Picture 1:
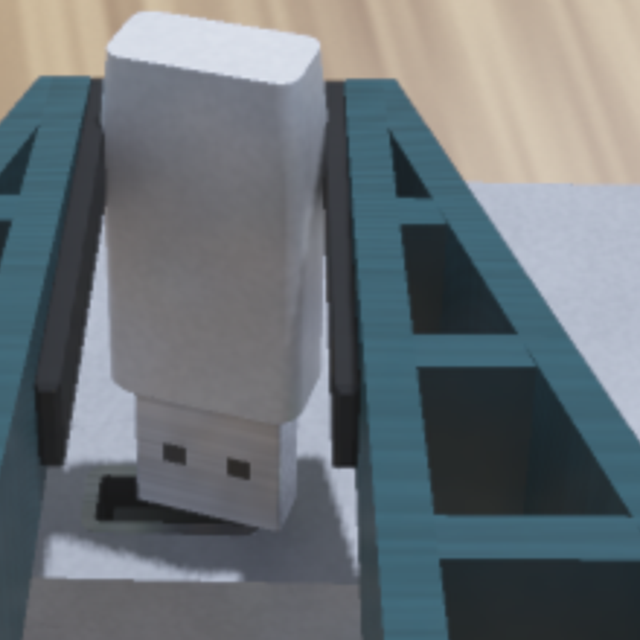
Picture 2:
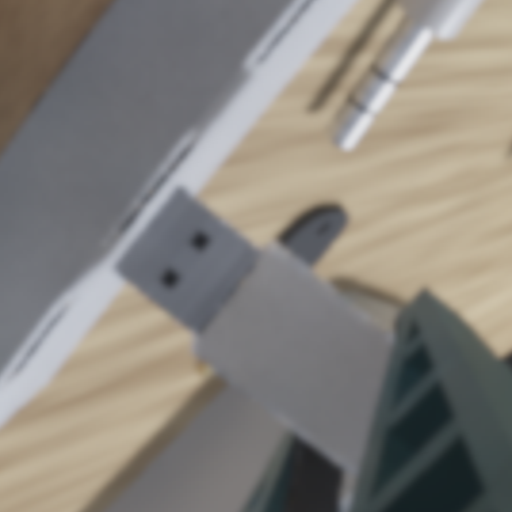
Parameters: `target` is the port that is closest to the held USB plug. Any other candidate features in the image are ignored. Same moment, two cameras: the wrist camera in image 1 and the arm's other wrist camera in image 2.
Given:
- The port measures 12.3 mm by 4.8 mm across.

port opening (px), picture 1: (173, 499)
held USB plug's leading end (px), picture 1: (217, 498)
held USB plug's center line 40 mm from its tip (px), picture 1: (213, 61)
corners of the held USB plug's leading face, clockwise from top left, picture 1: (157, 463), (297, 496), (279, 534), (136, 500)
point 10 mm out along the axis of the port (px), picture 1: (168, 412)
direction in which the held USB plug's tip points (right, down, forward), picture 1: [-0.01, 0.89, 0.46]
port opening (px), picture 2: (156, 189)
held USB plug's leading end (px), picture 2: (145, 225)
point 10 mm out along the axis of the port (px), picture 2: (225, 248)
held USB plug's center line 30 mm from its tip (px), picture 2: (354, 389)
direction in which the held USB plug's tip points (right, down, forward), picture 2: [-0.75, -0.63, -0.19]
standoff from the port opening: 1.7 mm
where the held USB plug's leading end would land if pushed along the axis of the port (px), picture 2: (133, 215)
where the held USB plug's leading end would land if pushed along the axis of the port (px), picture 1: (217, 512)
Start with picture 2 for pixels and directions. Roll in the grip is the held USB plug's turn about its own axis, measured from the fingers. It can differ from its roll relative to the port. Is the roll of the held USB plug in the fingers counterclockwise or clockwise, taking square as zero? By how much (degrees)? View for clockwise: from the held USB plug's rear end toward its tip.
clockwise, 18 deg
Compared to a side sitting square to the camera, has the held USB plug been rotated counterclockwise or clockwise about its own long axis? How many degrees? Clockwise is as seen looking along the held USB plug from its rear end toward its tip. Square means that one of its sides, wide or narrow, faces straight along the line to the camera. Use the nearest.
counterclockwise, 5 deg
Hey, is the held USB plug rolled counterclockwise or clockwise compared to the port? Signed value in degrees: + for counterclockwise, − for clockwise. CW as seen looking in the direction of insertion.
-16
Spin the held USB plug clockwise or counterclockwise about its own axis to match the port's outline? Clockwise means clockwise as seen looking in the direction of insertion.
counterclockwise
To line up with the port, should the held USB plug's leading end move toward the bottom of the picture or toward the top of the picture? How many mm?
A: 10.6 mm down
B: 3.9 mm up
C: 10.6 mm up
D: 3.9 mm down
B
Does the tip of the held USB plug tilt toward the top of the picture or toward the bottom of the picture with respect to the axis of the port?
down
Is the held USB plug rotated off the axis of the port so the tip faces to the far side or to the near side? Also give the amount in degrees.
near side, 7 deg
